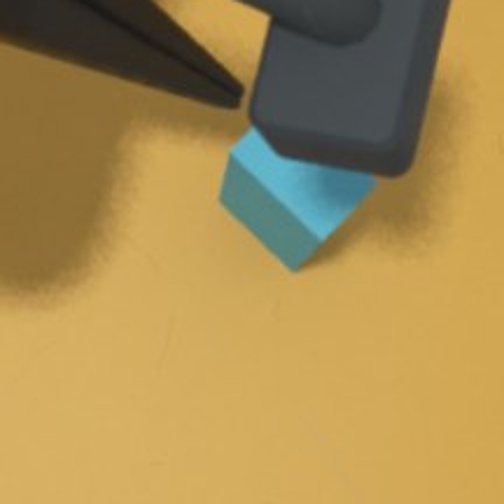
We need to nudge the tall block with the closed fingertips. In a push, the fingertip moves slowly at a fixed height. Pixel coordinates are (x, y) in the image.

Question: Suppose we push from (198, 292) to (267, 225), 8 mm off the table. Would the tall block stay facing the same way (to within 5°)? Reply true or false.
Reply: true
